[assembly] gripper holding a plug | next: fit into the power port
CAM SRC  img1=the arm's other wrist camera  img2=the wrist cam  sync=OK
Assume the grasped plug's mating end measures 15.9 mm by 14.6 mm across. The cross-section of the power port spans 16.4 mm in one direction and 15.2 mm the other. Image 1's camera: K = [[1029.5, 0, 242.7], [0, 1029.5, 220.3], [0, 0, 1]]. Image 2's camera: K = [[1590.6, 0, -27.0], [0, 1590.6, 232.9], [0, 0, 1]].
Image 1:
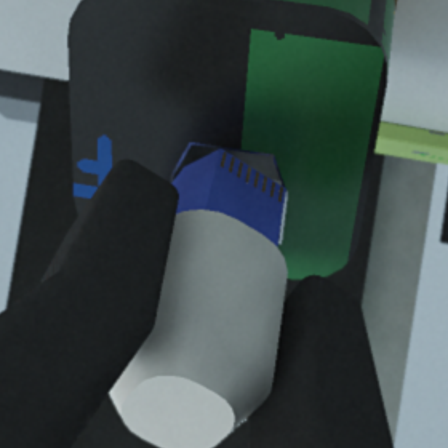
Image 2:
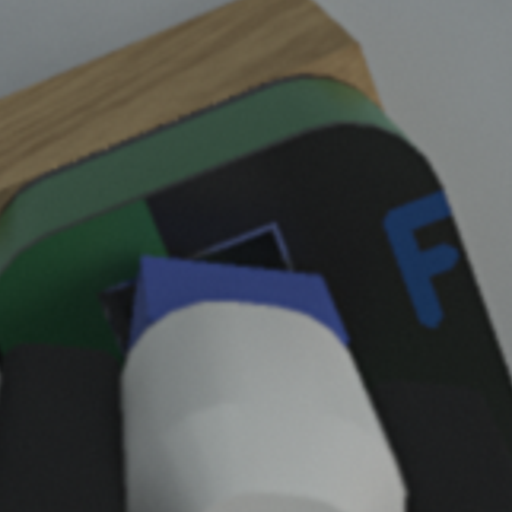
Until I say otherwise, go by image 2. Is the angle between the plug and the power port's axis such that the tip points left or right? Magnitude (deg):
2 deg right

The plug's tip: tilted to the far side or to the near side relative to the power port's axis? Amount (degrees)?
0 deg

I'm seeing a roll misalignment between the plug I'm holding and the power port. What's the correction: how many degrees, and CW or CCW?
29° CCW
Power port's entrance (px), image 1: (228,192)
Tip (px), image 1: (226,200)
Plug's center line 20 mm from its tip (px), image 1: (204,294)
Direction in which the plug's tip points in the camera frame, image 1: [0.12, -0.62, 0.78]
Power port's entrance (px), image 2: (216,334)
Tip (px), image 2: (218,341)
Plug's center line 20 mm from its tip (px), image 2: (240,439)
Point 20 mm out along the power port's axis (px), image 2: (246,427)
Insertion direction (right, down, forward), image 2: [0.03, -0.30, 0.95]
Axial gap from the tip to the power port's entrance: 1.8 mm
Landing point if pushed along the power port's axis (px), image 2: (216,334)
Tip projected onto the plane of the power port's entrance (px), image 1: (228,193)

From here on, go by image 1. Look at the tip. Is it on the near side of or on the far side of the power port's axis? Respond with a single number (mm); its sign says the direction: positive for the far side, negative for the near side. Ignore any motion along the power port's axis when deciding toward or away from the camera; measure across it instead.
0.1

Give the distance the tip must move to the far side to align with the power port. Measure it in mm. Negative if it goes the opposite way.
-0.1
